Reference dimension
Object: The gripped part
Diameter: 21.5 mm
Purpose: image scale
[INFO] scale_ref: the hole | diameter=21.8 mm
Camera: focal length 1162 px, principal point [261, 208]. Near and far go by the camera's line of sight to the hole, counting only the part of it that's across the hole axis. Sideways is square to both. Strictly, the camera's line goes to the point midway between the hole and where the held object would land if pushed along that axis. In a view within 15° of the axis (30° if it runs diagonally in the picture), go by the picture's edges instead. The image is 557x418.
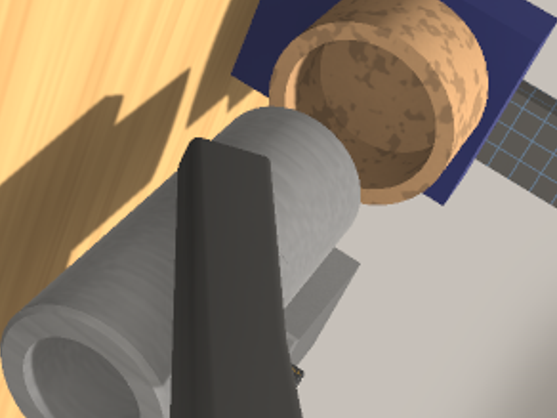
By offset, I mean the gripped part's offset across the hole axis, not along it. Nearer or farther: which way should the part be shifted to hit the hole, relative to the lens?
Nearer
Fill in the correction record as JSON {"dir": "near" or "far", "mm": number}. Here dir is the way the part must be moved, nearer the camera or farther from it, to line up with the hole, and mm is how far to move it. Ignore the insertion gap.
{"dir": "near", "mm": 11}
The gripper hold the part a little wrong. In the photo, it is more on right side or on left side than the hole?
Left side
